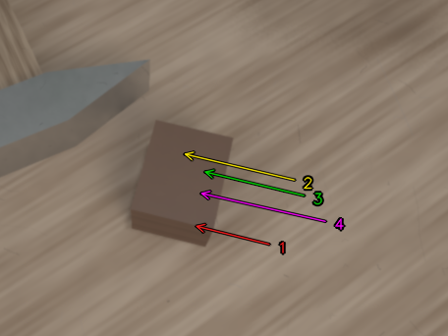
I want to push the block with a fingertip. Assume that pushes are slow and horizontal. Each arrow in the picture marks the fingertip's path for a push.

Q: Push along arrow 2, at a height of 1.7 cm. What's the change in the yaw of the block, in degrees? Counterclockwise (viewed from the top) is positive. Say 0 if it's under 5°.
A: 32
